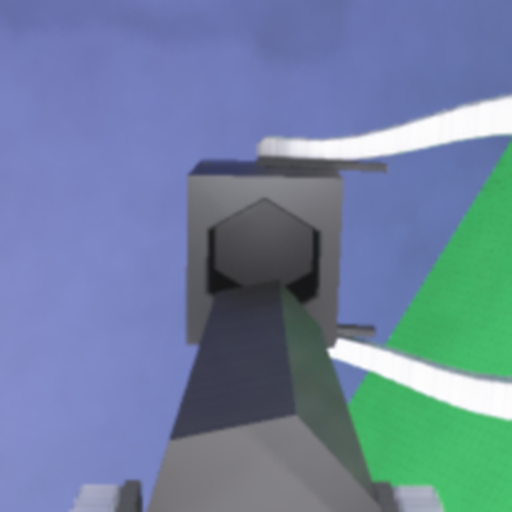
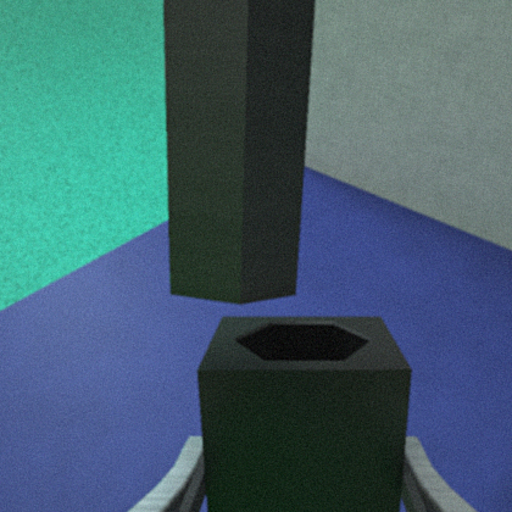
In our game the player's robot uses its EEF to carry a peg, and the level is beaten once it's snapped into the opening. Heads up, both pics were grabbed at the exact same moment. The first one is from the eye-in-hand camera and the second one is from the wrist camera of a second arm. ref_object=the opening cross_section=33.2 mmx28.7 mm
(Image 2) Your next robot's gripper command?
Tilt the peg's back end 4° to the left, pivoting on its leading end. Roll it 17° anticlockwise, as seen from its back end. Move the peg 17.2 mm to the right and 1.5 mm nearer to the camera. Then slide it straight in.

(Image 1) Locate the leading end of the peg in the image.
[258, 339]

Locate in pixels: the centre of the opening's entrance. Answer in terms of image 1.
[263, 263]

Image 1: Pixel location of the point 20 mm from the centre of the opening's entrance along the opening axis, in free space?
[262, 277]

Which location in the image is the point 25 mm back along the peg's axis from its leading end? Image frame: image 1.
[258, 359]

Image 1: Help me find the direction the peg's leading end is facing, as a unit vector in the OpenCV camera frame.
[0.02, -0.16, 0.99]

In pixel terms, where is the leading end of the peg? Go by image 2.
[230, 286]

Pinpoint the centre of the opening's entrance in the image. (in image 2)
[303, 338]

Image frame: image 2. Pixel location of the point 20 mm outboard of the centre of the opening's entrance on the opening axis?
[303, 257]

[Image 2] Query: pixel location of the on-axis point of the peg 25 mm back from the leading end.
[233, 175]

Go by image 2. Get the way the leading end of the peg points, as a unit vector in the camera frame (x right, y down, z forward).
[-0.07, 0.93, 0.35]

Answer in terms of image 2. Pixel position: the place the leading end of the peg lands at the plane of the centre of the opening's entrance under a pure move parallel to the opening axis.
[233, 338]

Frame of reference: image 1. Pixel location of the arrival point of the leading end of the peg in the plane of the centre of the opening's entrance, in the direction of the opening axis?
[259, 327]
